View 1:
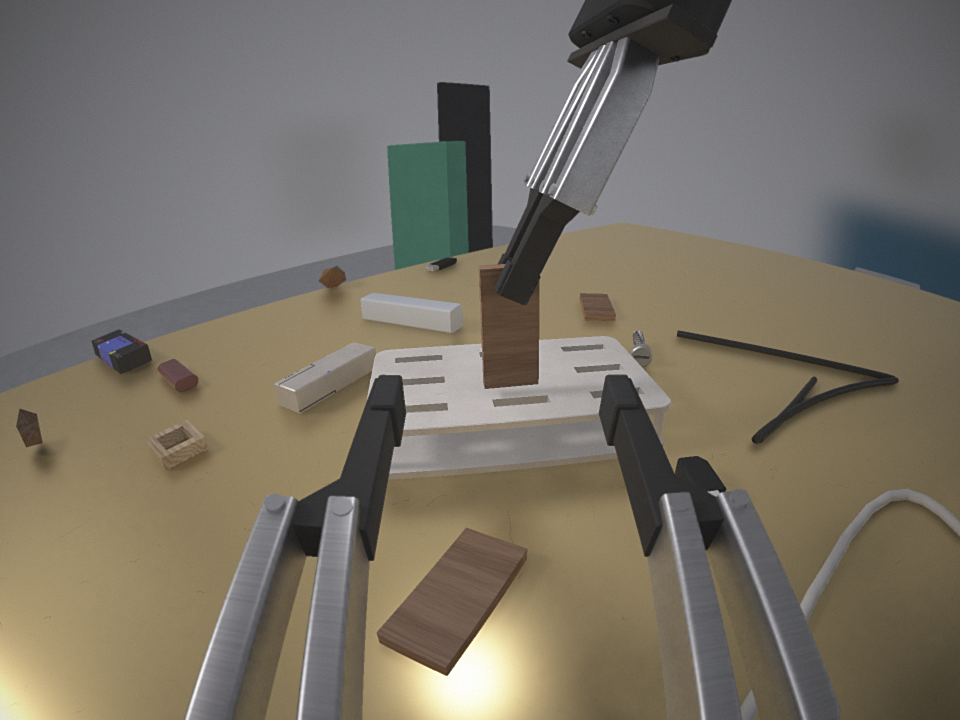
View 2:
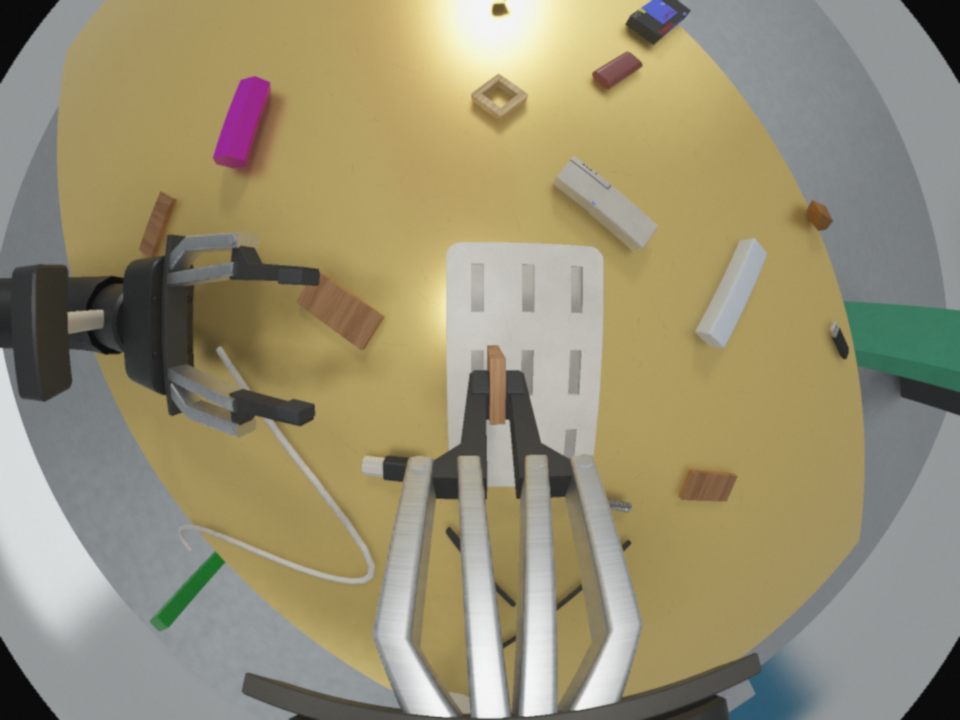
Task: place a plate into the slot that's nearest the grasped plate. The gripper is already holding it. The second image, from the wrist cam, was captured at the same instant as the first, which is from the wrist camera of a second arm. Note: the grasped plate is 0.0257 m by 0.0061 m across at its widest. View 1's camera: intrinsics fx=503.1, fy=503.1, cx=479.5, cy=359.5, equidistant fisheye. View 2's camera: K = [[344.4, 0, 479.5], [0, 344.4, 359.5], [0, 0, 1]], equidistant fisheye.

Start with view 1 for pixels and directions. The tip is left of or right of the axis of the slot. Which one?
left

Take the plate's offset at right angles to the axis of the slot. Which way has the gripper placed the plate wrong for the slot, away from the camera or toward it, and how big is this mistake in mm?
Away from the camera, 7 mm.

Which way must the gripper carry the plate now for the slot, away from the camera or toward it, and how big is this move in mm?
Toward the camera, 7 mm.

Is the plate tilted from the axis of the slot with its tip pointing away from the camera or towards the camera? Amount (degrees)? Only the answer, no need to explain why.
away, 1°

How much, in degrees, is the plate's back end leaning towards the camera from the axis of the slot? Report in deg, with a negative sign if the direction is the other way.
1
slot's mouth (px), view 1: (521, 400)
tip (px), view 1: (510, 383)
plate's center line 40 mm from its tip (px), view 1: (509, 303)
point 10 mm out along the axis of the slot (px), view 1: (521, 381)
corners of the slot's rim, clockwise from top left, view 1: (492, 399), (547, 395), (550, 402), (494, 406)
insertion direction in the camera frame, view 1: [0.02, 0.91, 0.41]
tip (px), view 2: (492, 368)
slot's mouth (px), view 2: (477, 373)
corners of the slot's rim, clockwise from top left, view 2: (471, 349), (483, 349), (483, 396), (471, 396)
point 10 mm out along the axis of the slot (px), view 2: (477, 377)
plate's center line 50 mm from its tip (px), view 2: (496, 388)
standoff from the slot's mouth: 5 mm
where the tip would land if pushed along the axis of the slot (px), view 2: (491, 367)
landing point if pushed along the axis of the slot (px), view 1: (510, 393)

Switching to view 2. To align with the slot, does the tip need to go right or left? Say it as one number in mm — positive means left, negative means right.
8

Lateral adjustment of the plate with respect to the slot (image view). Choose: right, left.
Left
